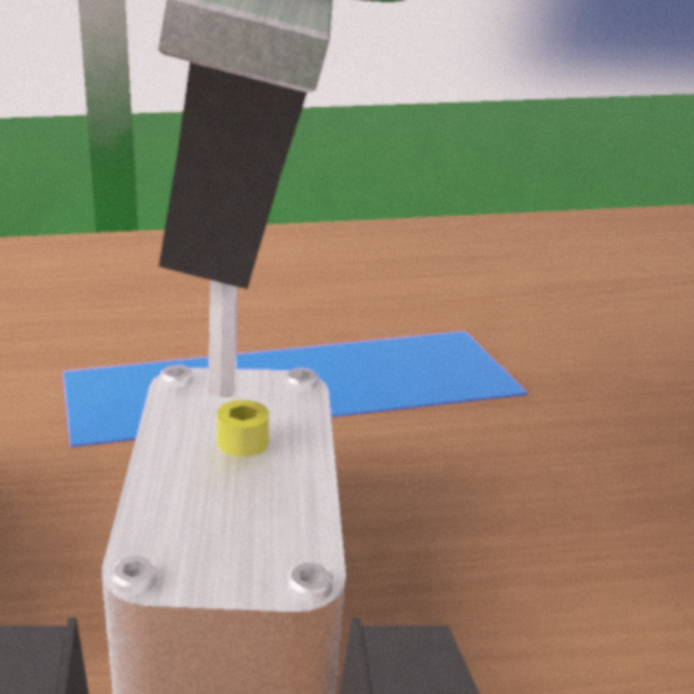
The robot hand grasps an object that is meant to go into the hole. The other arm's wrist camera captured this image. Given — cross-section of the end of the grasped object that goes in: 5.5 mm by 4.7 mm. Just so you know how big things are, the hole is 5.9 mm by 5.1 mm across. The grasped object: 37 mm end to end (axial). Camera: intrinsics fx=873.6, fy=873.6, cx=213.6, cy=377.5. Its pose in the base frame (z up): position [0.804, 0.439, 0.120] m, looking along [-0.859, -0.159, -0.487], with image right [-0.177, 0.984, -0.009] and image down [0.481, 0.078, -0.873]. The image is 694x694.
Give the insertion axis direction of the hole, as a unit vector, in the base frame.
[0.00, 0.00, -1.00]
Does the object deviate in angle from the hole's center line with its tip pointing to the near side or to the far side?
near side
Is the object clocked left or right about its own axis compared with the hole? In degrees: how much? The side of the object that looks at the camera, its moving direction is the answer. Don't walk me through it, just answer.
3.5 deg left
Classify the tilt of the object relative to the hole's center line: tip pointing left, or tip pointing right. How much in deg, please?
1.2 deg left
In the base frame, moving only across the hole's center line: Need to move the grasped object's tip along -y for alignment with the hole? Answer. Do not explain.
no
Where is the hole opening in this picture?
(242, 412)
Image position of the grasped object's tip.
(221, 395)
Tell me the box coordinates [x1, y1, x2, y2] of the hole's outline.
[229, 405, 256, 420]
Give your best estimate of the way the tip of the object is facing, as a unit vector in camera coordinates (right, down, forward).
[-0.02, 0.99, 0.11]
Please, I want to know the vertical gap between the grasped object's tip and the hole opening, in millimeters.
4.2
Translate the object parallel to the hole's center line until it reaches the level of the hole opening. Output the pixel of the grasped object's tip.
(221, 414)
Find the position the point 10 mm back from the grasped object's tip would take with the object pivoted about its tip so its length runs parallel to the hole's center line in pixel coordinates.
(221, 347)
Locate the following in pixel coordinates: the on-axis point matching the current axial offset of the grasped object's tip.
(243, 393)
